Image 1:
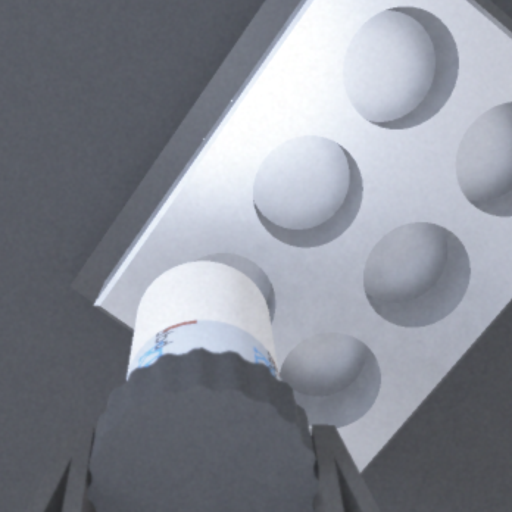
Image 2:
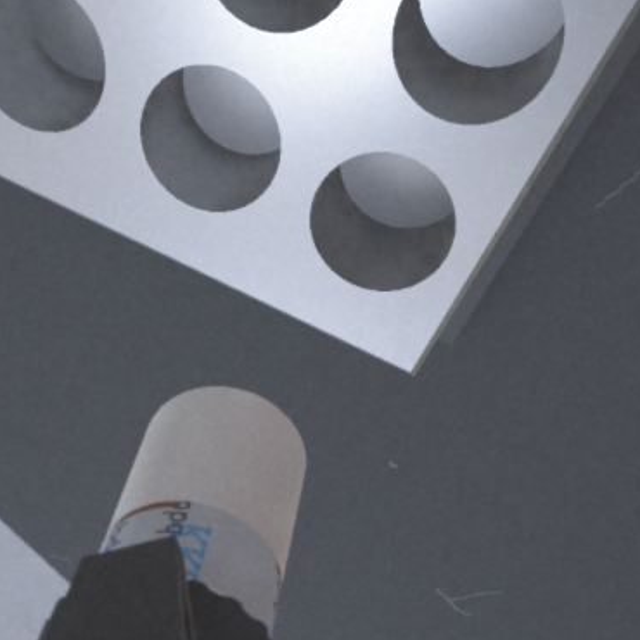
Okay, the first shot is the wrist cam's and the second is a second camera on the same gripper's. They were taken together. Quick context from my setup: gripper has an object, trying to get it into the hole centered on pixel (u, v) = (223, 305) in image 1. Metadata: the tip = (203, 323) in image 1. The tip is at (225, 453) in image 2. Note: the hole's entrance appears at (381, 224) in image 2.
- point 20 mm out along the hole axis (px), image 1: (223, 323)
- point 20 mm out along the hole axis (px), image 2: (361, 273)
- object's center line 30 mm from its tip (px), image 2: (192, 565)
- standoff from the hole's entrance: 0.0711 m
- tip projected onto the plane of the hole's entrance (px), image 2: (320, 254)
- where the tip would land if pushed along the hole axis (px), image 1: (206, 255)

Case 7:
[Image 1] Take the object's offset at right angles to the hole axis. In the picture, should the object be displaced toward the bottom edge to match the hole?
Yes

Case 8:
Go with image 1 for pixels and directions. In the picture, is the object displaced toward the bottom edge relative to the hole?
No

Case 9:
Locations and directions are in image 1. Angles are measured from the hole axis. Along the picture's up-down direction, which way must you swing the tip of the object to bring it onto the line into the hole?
Downward

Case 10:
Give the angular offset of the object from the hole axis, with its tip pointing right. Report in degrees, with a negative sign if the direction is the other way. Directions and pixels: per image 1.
-1

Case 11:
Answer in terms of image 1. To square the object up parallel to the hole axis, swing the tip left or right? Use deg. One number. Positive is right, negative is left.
1

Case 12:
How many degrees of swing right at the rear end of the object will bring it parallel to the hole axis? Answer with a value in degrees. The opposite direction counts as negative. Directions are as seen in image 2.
-6

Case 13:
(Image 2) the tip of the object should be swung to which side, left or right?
right
